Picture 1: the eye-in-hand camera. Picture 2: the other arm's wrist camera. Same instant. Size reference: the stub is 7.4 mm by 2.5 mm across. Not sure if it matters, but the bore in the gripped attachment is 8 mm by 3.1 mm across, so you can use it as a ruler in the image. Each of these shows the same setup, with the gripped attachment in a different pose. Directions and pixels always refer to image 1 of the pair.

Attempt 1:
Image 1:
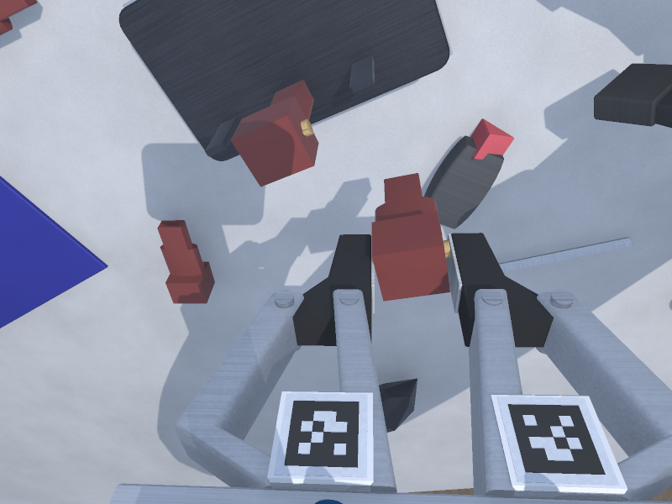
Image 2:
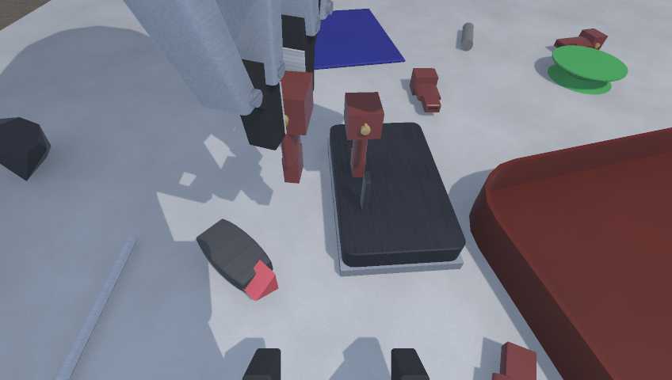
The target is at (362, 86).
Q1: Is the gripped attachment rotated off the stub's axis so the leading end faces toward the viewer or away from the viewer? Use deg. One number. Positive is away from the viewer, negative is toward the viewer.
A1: 0

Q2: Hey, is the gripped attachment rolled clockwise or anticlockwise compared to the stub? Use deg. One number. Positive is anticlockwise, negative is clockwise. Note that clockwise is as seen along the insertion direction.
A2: -11

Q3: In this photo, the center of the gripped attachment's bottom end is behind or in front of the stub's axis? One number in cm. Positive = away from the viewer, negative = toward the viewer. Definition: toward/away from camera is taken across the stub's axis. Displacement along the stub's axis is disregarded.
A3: 3.22

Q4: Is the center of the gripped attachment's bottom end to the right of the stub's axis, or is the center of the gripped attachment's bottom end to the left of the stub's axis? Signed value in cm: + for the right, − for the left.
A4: 1.12
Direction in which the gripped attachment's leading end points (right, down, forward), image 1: [0.06, -0.63, 0.77]

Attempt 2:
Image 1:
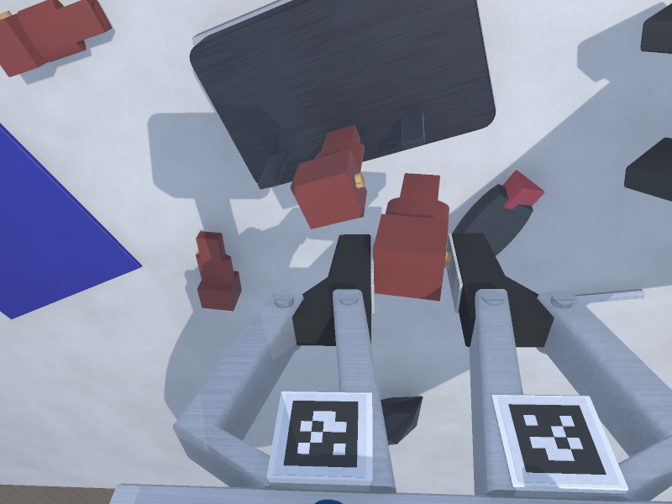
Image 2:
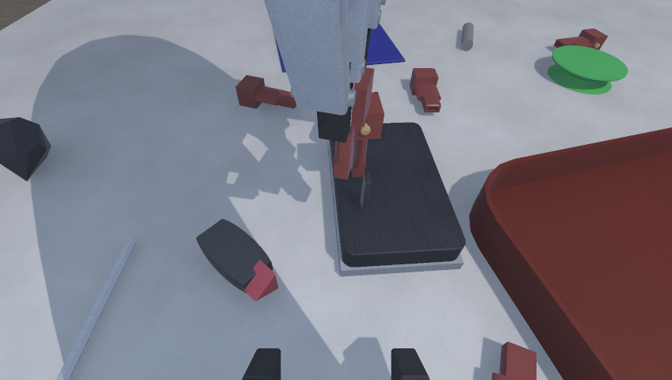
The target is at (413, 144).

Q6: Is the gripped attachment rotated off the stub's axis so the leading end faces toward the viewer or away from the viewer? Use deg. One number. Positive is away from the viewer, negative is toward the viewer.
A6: 0

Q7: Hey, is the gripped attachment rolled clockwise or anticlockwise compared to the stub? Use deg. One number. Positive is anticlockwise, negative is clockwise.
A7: -18

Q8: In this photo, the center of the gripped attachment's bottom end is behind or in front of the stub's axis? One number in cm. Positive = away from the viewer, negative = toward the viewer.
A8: 1.17

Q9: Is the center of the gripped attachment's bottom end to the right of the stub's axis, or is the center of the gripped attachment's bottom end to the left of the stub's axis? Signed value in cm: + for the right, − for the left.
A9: 0.26
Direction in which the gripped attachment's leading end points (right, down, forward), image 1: [0.22, -0.64, 0.73]

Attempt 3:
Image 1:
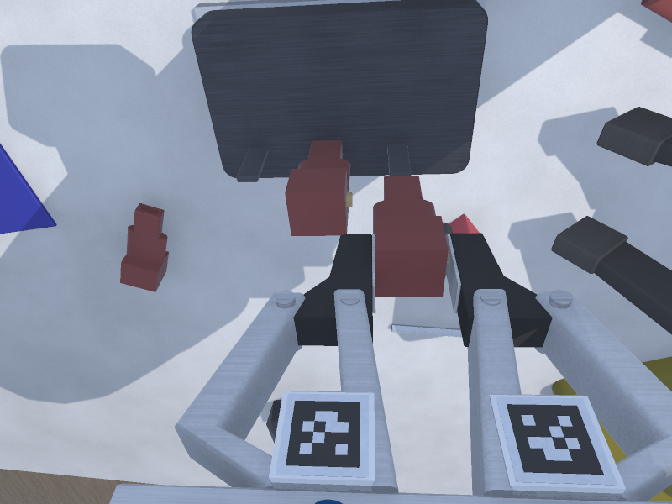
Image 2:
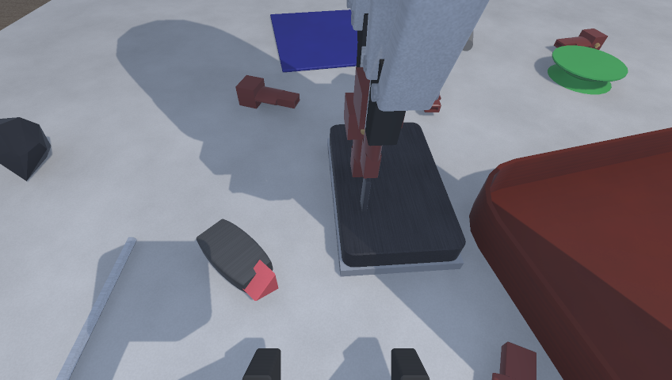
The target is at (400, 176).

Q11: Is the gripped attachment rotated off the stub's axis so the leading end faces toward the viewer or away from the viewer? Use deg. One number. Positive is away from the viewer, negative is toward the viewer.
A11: 0

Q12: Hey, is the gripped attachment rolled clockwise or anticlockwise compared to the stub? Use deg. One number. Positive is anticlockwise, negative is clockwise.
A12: 0

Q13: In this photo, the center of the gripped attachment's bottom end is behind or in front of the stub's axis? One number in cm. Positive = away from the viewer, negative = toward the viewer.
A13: 0.00

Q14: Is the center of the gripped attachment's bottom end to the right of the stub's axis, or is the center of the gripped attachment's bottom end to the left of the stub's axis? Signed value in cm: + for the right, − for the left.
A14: 0.00
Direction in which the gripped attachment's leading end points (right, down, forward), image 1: [0.06, -0.63, 0.77]

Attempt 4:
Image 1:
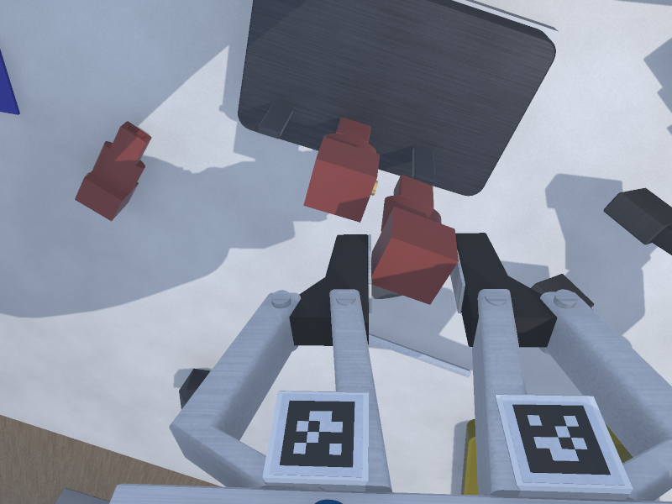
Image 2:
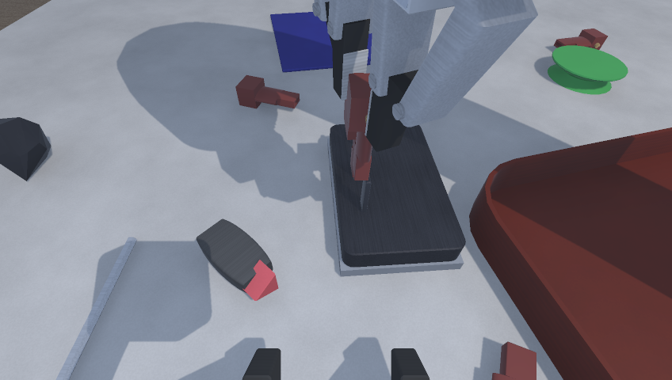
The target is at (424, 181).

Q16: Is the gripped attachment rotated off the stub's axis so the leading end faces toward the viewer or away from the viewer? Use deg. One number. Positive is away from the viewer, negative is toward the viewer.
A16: 1

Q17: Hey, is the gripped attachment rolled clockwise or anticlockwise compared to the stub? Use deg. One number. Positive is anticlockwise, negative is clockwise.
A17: -3

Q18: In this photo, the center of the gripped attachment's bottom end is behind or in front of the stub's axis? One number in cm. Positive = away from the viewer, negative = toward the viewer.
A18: 0.20

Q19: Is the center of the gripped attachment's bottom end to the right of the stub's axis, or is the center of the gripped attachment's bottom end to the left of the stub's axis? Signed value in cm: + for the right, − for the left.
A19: -0.37
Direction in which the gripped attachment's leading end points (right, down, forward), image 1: [0.14, -0.59, 0.79]

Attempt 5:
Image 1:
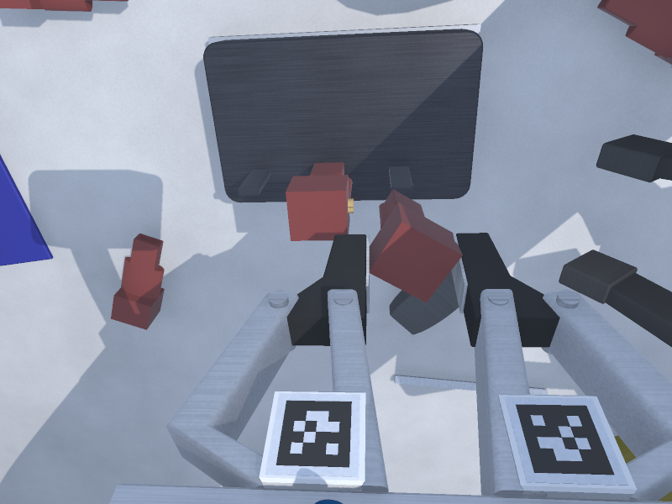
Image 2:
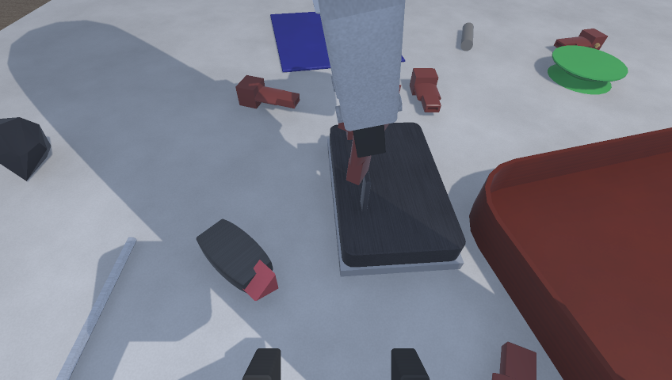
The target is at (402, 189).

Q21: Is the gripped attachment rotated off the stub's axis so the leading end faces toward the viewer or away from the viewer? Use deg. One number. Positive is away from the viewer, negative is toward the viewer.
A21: 2

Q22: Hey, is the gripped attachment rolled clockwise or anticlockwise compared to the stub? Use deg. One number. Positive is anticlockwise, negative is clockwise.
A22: -31

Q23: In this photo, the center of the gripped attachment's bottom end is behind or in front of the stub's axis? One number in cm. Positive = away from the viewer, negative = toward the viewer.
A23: 0.50

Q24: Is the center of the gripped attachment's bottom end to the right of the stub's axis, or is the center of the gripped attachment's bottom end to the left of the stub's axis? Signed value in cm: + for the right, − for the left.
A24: -0.08
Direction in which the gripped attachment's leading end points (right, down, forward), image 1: [0.06, -0.43, 0.90]

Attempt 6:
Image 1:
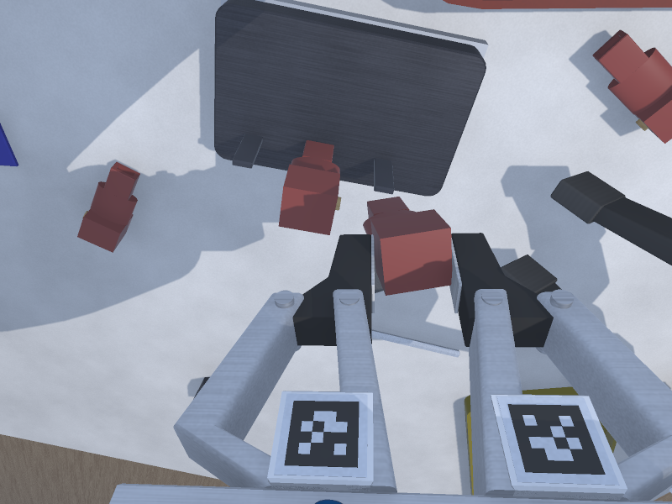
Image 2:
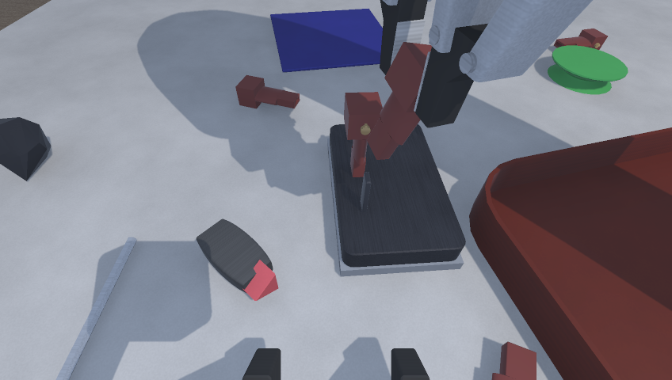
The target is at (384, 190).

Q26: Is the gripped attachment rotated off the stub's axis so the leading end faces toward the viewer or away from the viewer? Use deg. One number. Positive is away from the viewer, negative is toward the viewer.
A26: 15

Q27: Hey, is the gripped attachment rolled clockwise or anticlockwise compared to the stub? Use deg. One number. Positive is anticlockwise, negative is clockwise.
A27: 17

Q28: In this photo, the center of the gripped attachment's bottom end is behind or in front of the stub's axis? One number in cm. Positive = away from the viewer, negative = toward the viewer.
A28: -0.31

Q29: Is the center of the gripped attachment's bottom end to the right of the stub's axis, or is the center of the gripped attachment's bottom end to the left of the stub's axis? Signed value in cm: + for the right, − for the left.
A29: -0.03
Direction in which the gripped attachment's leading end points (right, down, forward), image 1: [-0.09, -0.40, 0.91]
